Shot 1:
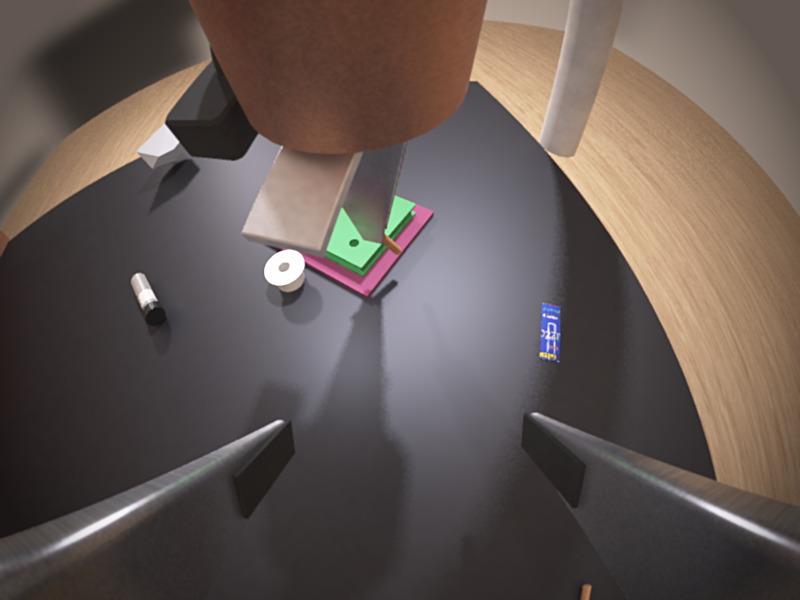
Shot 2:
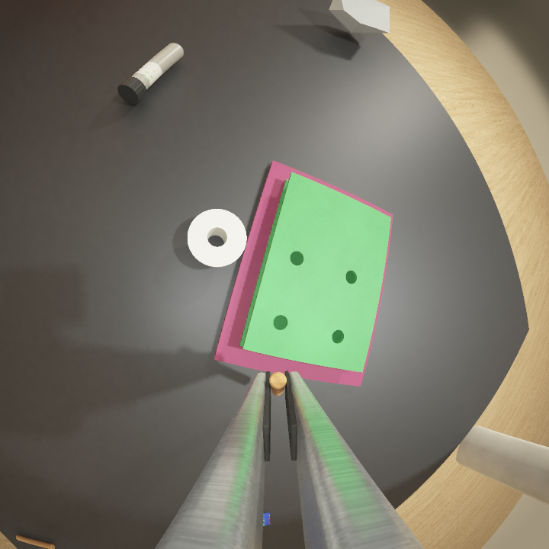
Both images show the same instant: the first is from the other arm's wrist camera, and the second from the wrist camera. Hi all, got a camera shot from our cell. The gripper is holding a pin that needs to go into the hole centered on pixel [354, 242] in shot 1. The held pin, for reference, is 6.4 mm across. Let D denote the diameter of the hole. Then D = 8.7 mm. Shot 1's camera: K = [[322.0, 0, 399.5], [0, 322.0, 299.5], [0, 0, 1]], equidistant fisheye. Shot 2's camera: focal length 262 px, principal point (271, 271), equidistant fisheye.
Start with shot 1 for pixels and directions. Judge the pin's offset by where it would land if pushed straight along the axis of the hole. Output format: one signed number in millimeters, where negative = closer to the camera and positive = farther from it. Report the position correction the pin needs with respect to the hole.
19.3
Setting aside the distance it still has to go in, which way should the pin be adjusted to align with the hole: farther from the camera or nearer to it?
Farther
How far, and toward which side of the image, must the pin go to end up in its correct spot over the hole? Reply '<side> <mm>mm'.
left 33.0mm
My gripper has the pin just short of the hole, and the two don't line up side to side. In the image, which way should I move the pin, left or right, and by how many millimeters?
Left, 33.0 mm
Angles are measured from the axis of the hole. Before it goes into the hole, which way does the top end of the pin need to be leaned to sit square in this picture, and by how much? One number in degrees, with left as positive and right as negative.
-27.8°
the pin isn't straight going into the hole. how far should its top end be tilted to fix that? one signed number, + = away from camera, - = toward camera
+4.4°
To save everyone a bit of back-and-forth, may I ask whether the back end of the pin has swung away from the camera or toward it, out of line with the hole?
Toward
